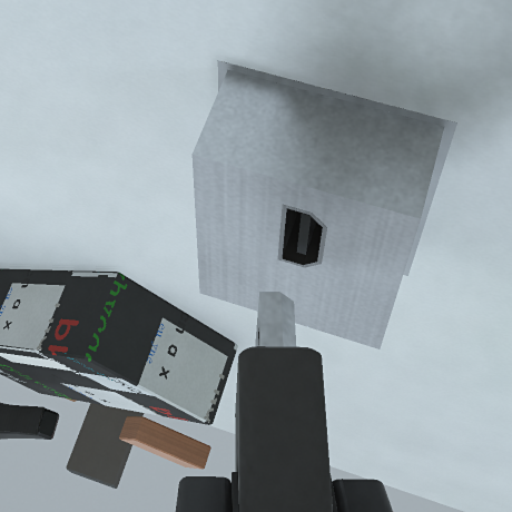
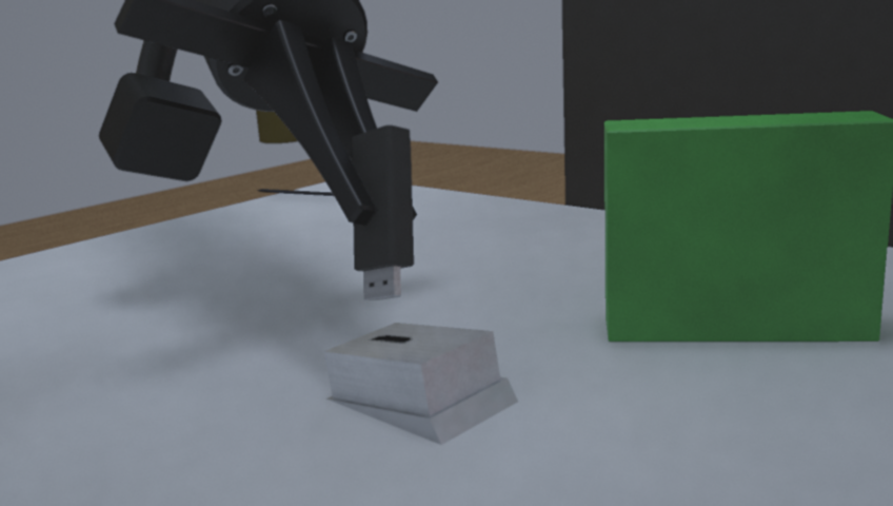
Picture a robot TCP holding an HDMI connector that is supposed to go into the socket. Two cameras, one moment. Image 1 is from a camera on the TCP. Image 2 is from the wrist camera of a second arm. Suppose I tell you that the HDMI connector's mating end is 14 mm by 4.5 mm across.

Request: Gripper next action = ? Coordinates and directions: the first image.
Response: Tilt the HDMI connector's back end 18° left and 10° farther from the camera, pivoting on its tip. Then push it straight in.
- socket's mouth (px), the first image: [302, 239]
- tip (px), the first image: [274, 320]
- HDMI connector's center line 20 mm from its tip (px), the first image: [279, 468]
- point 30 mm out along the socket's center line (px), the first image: [234, 446]
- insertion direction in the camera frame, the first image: [0.33, -0.77, 0.54]
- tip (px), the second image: [384, 298]
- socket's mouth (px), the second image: [392, 339]
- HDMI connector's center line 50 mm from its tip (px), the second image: [380, 136]
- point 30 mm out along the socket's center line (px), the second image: [375, 241]
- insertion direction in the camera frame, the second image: [0.16, 0.97, 0.17]
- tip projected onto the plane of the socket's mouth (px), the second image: [391, 339]
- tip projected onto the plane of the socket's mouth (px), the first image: [301, 238]
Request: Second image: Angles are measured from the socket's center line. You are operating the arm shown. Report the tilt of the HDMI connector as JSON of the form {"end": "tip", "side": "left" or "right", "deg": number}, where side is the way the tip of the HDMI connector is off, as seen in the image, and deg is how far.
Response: {"end": "tip", "side": "left", "deg": 9}
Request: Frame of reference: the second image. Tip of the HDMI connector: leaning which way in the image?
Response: Left
